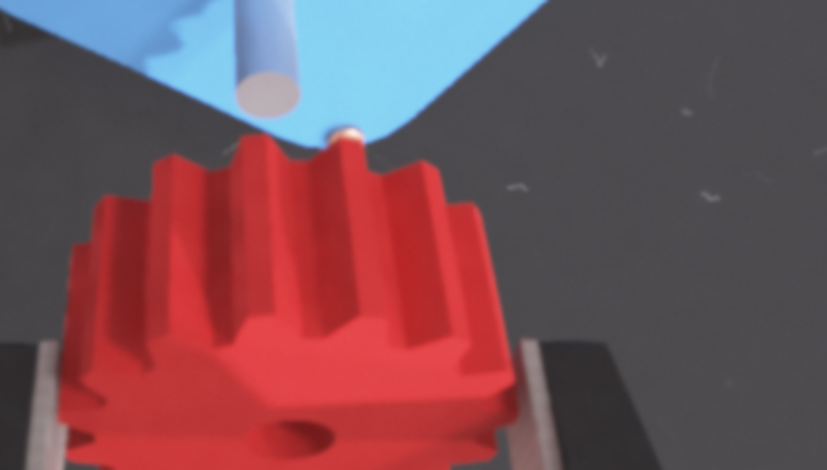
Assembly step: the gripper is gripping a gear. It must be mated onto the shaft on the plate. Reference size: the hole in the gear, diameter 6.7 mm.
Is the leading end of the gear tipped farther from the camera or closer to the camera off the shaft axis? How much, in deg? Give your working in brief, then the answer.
If it were straight, the gear would be seen about 55° from end-on
It's seen about 55° from end-on
Its tail end leans 55 - 55 = 0°
=> 0 deg
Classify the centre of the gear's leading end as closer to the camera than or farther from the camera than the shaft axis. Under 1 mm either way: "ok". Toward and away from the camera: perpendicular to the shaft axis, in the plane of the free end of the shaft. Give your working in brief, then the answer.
Leading end at (280, 278), shaft at (268, 96)
Gap along the axis ≈ 23.4 mm
Pushed straight on, it lands at (270, 78)
Its miss has a component of 17.7 px closer to the camera
Scale that way ≈ 7.48 px/mm
Offset = 17.7 / 7.48 = 2.4 mm
=> Closer
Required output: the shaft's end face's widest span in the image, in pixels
66
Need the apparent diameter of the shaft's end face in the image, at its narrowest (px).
47
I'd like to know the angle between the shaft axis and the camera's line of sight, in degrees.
44
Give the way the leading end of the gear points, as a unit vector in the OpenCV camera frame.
[-0.01, -0.81, 0.59]
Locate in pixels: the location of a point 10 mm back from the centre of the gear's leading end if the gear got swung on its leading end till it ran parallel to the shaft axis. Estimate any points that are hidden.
(285, 387)
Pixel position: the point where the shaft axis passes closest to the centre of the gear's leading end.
(276, 295)
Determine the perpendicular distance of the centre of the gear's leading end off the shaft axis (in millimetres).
2.4
